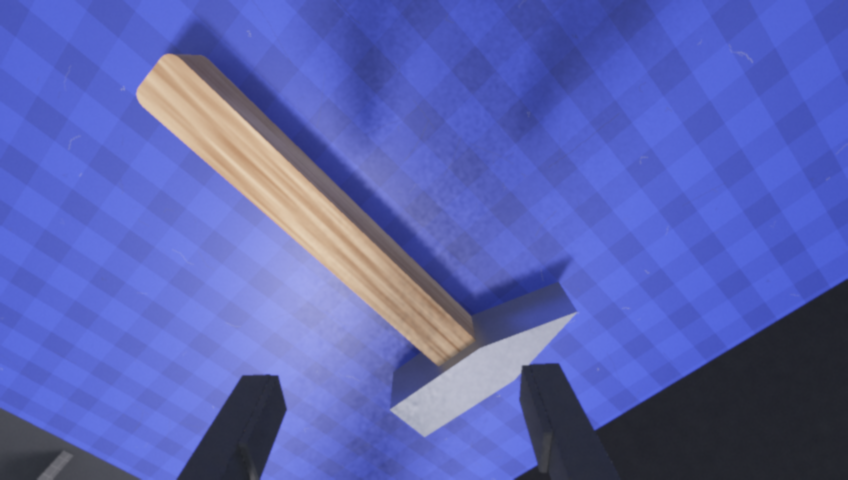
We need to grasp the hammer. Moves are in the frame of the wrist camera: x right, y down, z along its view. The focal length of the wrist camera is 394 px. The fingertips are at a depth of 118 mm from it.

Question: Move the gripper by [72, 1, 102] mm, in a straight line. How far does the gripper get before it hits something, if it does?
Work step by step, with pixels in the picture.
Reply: Path of the gripper's tip: [401, 387] to [540, 320]
Height above the table: 104 mm to 11 mm
After 110 mm, a finger hits the hammer at [460, 325].
Answer: About 110 mm

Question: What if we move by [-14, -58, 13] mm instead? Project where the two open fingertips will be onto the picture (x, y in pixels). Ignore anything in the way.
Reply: [257, 204] and [469, 194]

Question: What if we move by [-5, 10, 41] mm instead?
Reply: [306, 377] and [482, 370]

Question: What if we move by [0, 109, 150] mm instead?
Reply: [361, 467] and [466, 463]

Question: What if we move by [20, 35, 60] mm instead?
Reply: [374, 419] and [531, 413]
